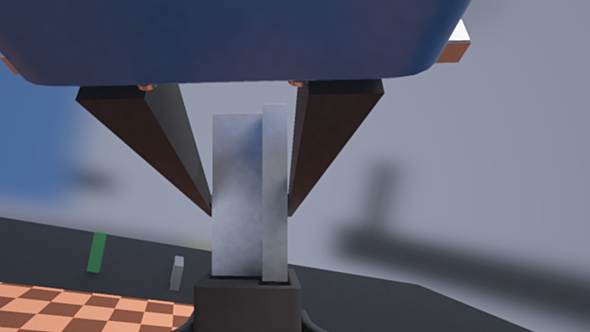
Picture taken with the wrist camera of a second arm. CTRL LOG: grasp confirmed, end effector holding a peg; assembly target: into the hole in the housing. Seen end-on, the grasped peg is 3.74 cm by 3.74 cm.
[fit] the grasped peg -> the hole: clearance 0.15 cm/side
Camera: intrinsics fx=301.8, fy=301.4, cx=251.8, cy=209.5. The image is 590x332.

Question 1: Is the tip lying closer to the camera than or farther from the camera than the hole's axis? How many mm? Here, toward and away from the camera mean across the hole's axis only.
Can't tell exactly from this view: somewhere between 8.0 mm closer and 3.0 mm farther. I'd look again from closer, or from another side.
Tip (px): (249, 275)
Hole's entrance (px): (250, 275)
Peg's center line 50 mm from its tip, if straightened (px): (249, 180)
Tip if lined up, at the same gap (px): (250, 275)
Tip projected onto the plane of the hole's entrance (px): (249, 275)
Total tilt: 0 deg
